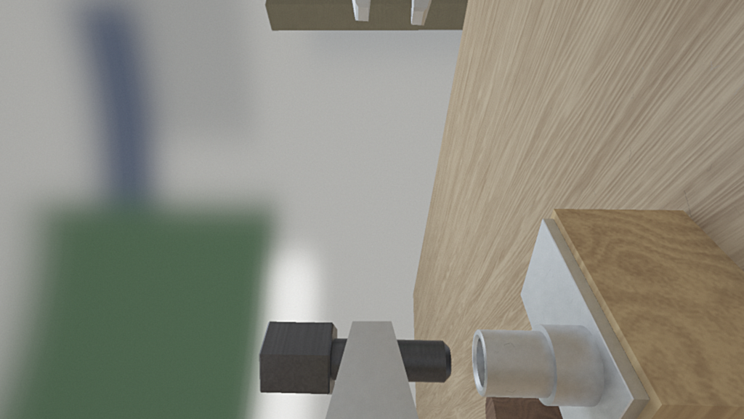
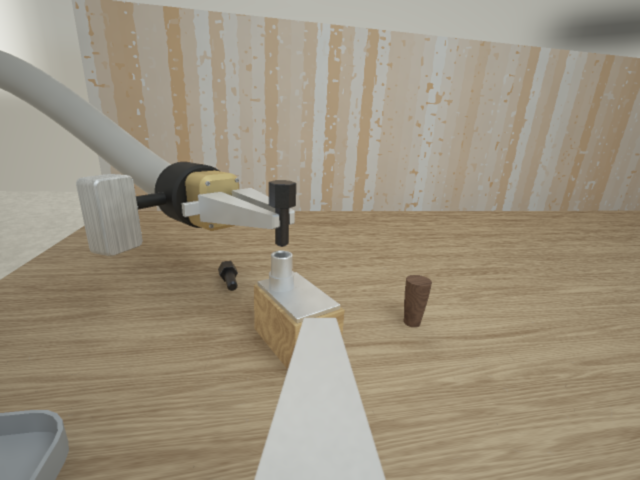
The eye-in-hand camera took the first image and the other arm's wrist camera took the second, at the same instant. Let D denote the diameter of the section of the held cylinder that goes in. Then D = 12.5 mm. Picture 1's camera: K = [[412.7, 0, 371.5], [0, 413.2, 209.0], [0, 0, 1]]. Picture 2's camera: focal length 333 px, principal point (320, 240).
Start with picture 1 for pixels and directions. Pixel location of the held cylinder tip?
(449, 361)
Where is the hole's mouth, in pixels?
(478, 362)
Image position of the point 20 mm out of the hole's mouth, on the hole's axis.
(413, 360)
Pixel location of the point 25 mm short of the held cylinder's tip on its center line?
(369, 359)
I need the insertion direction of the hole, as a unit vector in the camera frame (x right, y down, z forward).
[1.00, 0.01, -0.03]
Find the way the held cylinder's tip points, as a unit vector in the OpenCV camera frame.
[1.00, 0.01, -0.03]
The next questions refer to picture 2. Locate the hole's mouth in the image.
(281, 254)
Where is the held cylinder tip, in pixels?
(281, 245)
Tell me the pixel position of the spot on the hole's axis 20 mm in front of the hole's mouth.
(282, 233)
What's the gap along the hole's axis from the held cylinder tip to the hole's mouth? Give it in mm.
9 mm
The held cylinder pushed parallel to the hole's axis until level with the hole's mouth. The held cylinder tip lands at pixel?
(281, 254)
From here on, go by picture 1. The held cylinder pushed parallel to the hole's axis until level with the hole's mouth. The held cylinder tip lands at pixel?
(478, 362)
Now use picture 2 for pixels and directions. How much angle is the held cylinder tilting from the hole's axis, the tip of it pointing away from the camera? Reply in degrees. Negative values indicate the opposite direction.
0
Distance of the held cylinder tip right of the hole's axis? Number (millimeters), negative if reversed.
0
